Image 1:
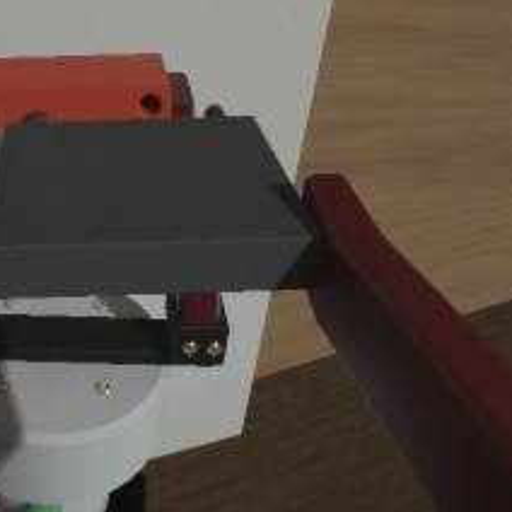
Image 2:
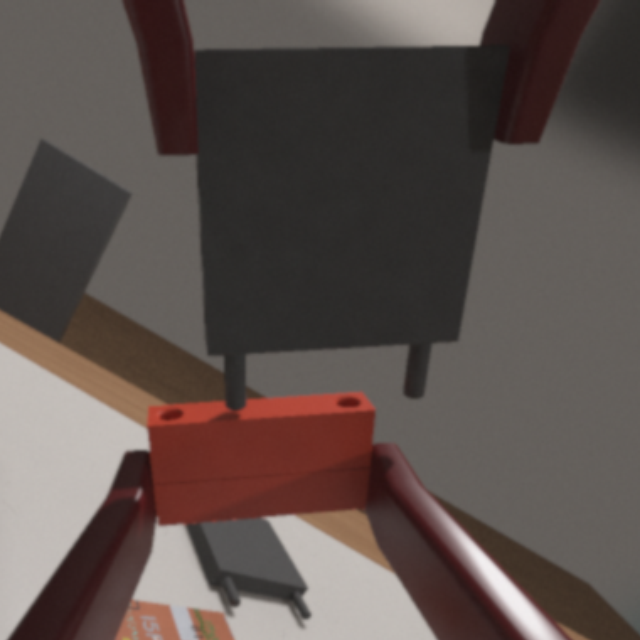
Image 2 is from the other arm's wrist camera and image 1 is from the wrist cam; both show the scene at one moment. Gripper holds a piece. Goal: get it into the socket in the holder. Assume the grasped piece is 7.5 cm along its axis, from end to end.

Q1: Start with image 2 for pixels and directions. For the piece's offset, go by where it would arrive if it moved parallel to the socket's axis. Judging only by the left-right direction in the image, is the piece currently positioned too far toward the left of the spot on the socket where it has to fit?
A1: No
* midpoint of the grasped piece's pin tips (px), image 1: (126, 115)
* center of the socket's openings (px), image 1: (63, 108)
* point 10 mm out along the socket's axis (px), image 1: (62, 122)
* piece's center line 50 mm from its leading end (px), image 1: (139, 203)
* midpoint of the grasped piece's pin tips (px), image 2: (325, 401)
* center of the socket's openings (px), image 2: (260, 408)
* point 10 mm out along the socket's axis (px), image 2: (259, 372)
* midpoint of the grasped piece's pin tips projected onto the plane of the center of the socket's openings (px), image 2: (325, 406)
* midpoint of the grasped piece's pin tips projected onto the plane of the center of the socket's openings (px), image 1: (126, 113)
